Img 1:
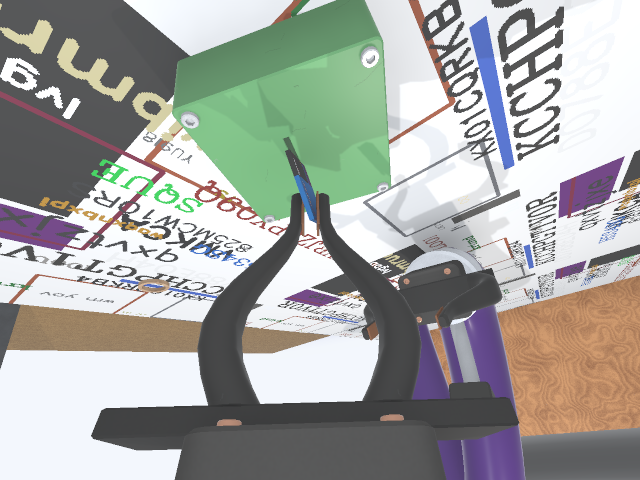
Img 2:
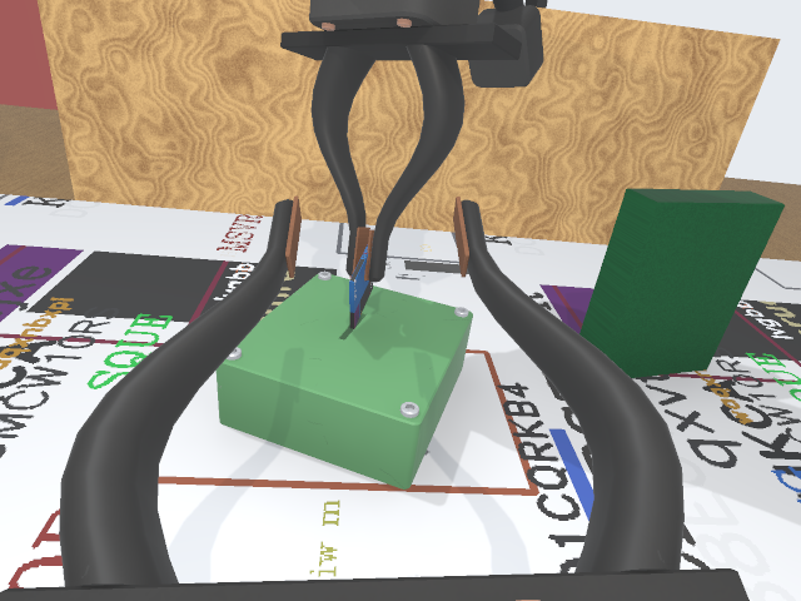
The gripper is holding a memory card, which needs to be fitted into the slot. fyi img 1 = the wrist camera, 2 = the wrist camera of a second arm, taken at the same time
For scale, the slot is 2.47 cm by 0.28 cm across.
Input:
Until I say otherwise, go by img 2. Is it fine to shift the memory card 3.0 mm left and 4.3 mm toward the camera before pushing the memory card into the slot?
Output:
No. Swing the memory card's back end 2.6 degrees right and 23.3 degrees away from the camera, pivoting on its leading end. Twist it 4.1 degrees clockwise, as seen from its back end. Then make that move, and guide it straight in.
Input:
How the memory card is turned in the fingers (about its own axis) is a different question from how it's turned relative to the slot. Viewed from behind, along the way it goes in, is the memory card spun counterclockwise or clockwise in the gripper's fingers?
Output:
counterclockwise
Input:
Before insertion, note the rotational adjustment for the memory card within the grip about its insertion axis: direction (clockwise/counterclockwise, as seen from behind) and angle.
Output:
Clockwise, 15.2°
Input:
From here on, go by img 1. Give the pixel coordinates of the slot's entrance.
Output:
(294, 156)
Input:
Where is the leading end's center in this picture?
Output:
(295, 158)
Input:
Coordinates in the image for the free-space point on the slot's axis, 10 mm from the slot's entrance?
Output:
(297, 172)
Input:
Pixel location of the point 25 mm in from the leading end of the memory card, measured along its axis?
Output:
(313, 208)
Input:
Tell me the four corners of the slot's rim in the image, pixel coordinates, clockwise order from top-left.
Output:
(283, 138), (288, 137), (304, 171), (299, 173)
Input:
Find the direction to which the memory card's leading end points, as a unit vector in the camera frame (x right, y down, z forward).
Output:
[-0.33, -0.94, 0.09]
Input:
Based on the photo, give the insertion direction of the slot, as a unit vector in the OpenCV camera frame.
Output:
[-0.16, -0.88, 0.45]
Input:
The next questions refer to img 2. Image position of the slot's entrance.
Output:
(353, 325)
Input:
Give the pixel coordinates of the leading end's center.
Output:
(361, 308)
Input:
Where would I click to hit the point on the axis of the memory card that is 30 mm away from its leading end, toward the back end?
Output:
(362, 263)
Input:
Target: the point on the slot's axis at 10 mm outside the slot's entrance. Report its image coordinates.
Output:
(354, 305)
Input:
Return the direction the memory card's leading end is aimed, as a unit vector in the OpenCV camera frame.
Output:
[-0.07, 0.61, 0.79]
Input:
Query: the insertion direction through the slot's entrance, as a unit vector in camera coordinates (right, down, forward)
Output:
[-0.11, 0.87, 0.48]
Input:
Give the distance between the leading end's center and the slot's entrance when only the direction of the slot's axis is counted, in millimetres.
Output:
6.7 mm
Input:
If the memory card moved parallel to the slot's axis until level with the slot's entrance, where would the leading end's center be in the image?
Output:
(360, 321)
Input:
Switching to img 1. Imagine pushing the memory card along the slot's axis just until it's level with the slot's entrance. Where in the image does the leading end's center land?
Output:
(293, 148)
